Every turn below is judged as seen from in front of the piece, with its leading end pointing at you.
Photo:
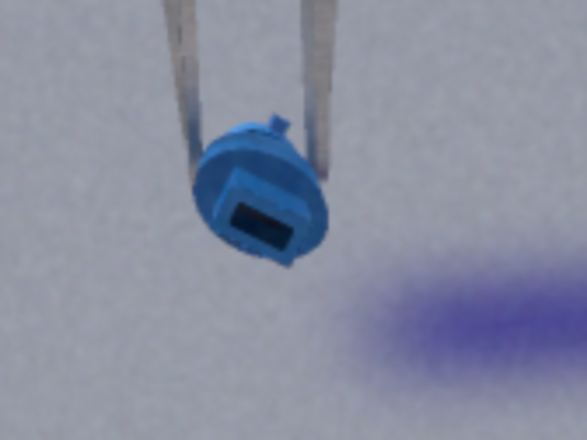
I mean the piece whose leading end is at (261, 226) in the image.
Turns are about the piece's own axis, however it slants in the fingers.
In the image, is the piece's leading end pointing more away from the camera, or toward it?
toward

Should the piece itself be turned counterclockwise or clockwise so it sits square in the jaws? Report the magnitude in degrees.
counterclockwise, 29°

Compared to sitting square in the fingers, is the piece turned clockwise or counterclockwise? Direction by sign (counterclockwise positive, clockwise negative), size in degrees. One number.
-29
